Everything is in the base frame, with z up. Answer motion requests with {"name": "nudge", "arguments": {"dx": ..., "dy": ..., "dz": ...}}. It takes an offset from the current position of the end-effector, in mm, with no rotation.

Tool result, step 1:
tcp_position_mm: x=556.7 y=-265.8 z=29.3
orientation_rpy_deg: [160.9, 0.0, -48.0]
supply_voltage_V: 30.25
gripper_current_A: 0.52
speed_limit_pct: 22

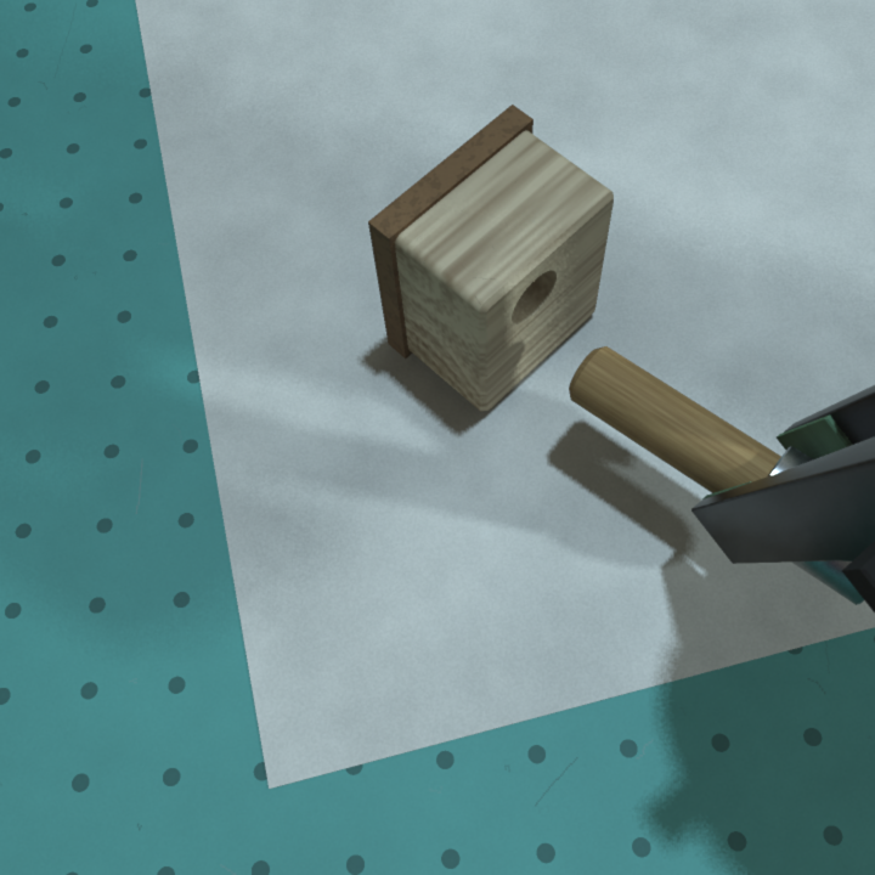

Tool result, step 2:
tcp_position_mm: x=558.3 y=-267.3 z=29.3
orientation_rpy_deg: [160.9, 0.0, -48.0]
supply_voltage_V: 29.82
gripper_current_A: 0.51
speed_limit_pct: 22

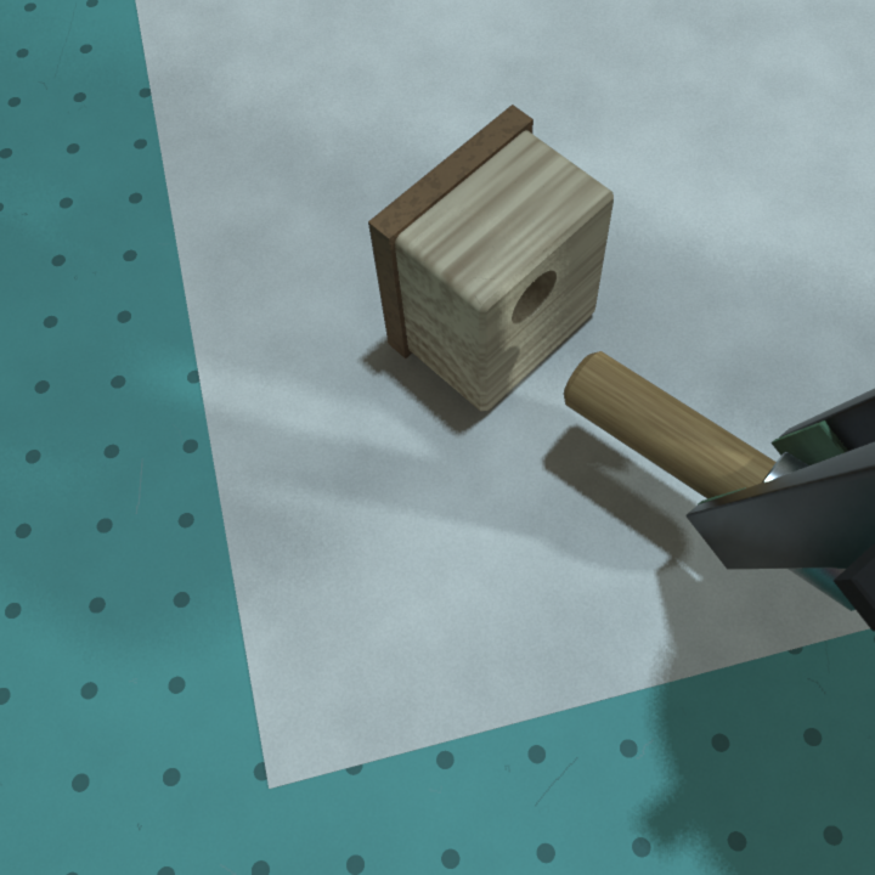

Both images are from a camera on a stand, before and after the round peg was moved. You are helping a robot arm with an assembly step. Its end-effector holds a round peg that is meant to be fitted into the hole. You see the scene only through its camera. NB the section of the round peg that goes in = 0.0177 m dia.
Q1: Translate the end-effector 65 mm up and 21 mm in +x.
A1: {"name": "nudge", "arguments": {"dx": 21.0, "dy": 0.0, "dz": 65.0}}
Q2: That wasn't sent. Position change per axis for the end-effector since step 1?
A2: x=1.6 y=-1.5 z=0.0
